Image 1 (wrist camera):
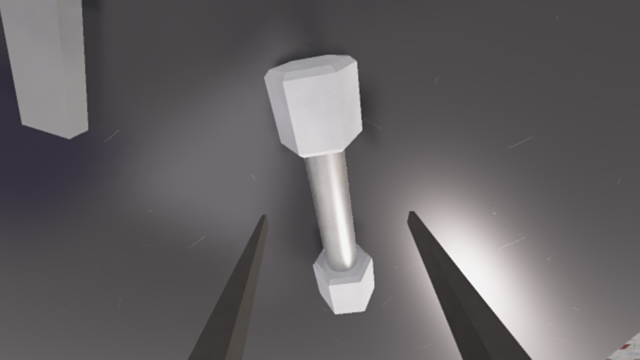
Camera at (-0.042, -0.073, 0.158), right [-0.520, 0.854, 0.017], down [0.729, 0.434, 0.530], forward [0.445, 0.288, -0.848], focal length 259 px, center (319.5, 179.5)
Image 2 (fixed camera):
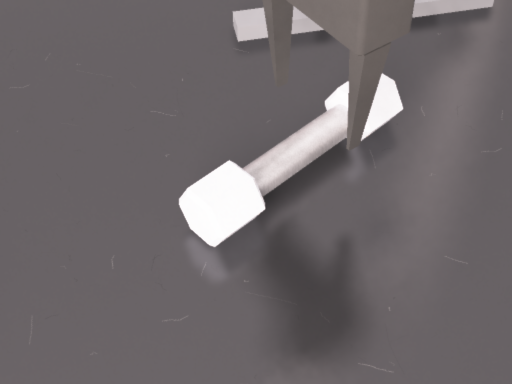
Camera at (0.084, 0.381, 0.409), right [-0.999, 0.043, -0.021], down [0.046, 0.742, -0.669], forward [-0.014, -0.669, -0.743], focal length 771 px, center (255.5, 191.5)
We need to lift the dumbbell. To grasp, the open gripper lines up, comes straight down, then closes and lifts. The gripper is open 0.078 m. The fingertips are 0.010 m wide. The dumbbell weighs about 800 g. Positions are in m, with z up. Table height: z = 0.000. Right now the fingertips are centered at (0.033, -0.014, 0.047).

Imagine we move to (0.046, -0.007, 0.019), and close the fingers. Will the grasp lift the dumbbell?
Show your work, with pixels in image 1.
Open fingertips: (275, 209) and (390, 206)
Their height above the table: 0.019 m
Way in: clear.
The fingers overlap it by 0.013 m from their tips.
Width at the pads: 0.025 m
Once gripped, the pads press on it about 10° from head-on.
Weight: about 800 g
Center of mass: (333, 209), 0.000 m horizontally from the middle of where it's gripped
The pads can hold that.
Answer: Yes.

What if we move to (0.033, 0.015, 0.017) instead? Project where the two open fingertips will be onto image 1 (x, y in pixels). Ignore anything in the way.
(313, 207) and (427, 204)

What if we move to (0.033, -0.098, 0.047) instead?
(102, 149) and (271, 145)

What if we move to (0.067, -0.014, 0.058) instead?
(239, 271) and (374, 267)

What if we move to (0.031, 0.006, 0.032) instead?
(302, 214) and (427, 211)

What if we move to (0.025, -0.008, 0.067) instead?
(280, 241) and (440, 237)

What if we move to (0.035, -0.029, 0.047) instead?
(239, 212) and (384, 208)

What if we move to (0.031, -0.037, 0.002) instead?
(248, 159) and (364, 157)
